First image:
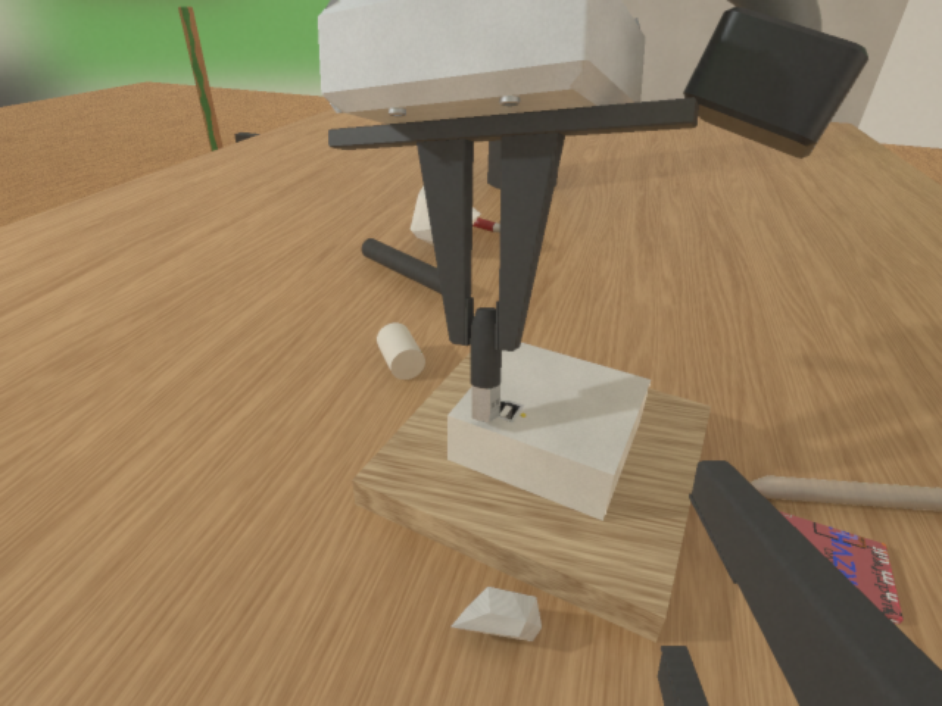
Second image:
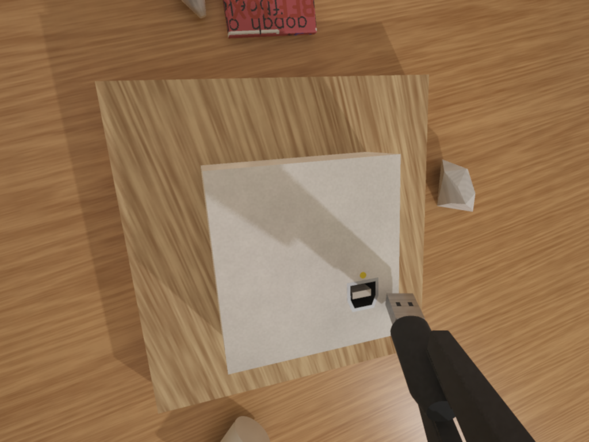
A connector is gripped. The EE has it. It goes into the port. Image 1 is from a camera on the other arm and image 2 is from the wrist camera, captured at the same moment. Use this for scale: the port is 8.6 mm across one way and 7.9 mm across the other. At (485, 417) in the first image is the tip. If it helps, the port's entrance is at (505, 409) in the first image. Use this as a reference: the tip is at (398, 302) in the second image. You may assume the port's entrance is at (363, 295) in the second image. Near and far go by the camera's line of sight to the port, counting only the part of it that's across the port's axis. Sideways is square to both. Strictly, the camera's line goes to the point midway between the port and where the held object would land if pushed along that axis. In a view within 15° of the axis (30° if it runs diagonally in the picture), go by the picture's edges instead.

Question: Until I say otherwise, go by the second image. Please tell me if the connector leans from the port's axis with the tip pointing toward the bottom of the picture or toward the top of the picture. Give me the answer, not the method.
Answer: Up
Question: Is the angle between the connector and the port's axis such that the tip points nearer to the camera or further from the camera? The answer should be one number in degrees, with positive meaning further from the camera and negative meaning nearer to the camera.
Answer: +5
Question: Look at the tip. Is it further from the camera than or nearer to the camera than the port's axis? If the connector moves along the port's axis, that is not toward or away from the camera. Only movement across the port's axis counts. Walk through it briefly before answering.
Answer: The second image: tip at (398, 302), port at (363, 295)
The first image: tip at (485, 417), port at (505, 409)
Let g be the gap along the axis, d the offset away from the second image's camera, and s the offset downward in the second image
s ≈ -5.3 mm
In the second image it looks 9.3 mm out along the axis: 0.6 g + 0.8 d + 0.03 s = 9.3
In the first image it looks -3.4 mm out along the axis: 0.77 g - 0.26 d + 0.59 s = -3.4
Solving: g = 2.9 mm, d = 9.6 mm
=> Further
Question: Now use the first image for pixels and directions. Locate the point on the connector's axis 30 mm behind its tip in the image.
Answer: (486, 331)
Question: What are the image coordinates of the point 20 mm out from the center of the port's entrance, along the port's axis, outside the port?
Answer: (509, 363)
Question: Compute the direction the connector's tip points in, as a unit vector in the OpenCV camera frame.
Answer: [-0.01, 0.97, 0.23]
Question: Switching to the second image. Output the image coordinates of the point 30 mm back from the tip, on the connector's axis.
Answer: (430, 382)
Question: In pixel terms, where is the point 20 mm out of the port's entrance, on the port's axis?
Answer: (399, 327)
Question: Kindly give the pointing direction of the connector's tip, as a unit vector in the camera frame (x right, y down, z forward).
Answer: [0.02, -0.41, 0.91]
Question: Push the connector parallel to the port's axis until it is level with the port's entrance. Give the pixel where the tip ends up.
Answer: (393, 298)
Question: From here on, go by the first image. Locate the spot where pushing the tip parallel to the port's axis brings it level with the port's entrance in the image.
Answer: (484, 424)
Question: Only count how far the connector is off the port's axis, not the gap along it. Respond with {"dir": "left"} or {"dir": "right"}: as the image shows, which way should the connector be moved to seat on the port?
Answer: {"dir": "right"}
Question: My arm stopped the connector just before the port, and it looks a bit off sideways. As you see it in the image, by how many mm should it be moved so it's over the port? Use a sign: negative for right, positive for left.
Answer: -6.9 mm
